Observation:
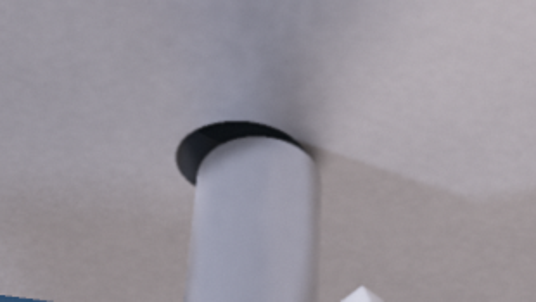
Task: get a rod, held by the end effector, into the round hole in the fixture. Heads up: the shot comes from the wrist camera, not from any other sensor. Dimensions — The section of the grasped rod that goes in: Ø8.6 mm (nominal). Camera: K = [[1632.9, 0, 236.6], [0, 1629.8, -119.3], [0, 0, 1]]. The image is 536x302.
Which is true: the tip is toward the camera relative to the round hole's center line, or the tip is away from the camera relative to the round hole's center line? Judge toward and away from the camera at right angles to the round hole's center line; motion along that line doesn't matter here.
away

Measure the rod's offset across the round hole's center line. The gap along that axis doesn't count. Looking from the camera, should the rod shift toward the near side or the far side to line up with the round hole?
Near side

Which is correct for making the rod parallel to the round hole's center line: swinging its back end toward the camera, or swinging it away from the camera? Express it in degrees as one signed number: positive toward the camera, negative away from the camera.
-9

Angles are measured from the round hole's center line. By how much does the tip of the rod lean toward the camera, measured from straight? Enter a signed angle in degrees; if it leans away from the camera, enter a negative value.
-9°

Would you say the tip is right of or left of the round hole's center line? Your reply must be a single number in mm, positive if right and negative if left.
1.3

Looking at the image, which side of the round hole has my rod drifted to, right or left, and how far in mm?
Right, 1.3 mm
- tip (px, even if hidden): [259, 178]
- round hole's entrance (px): [241, 161]
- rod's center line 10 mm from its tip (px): [251, 290]
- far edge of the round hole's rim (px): [239, 200]
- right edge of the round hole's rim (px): [308, 167]
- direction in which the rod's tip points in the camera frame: [0.06, -0.57, 0.82]
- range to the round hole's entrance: 11.4 cm
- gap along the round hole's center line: 0.8 mm
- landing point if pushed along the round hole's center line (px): [260, 169]
